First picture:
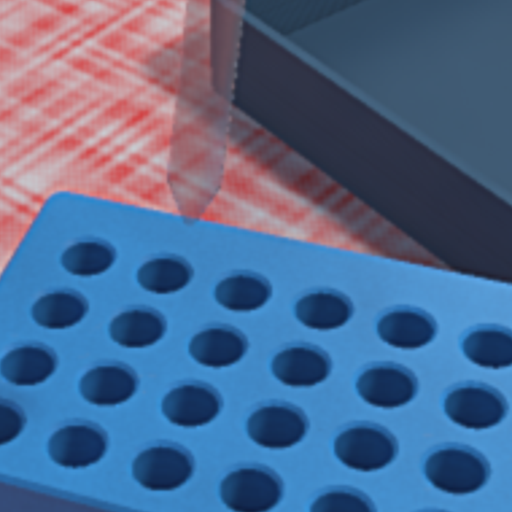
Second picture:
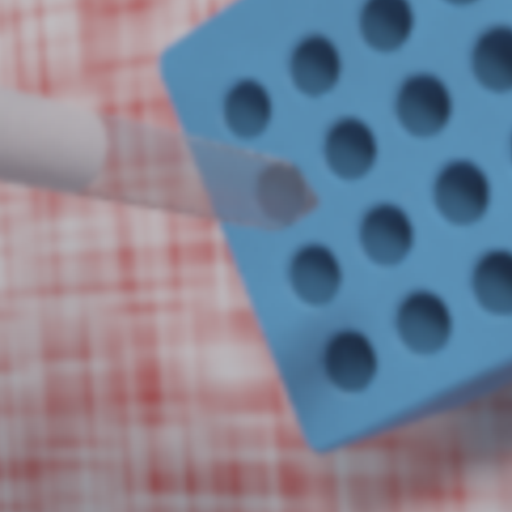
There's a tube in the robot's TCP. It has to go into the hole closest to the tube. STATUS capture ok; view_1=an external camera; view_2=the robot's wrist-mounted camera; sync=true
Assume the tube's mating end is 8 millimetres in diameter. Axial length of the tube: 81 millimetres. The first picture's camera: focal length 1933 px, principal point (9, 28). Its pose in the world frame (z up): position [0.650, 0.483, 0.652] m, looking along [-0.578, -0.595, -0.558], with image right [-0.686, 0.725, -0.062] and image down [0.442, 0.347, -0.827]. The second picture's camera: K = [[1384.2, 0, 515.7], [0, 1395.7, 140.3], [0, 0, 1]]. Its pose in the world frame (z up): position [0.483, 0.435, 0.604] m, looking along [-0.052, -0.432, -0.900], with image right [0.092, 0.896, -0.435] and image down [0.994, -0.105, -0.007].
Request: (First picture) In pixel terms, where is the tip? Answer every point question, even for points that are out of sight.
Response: (189, 221)
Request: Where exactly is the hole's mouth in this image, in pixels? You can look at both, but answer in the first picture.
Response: (189, 402)
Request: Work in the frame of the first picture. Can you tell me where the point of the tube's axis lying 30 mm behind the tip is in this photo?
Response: (210, 43)
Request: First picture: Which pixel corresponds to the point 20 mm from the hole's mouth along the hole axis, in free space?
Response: (188, 308)
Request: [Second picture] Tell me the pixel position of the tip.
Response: (312, 202)
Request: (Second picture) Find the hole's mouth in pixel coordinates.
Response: (458, 194)
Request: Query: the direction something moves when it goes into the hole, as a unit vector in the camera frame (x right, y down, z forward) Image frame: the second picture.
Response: [0.44, 0.01, 0.90]
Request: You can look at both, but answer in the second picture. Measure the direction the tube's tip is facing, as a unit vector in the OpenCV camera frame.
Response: [0.43, 0.16, 0.89]
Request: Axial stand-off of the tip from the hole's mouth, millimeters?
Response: 37.6 mm
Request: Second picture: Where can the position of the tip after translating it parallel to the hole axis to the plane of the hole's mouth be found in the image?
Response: (461, 194)
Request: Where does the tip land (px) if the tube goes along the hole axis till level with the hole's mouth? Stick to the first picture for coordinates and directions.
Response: (192, 404)
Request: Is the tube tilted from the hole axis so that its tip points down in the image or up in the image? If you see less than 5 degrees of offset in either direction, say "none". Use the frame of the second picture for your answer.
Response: Down
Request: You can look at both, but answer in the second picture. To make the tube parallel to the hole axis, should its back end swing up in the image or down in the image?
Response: Down
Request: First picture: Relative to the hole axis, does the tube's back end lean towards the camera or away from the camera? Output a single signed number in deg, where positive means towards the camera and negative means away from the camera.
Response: -6
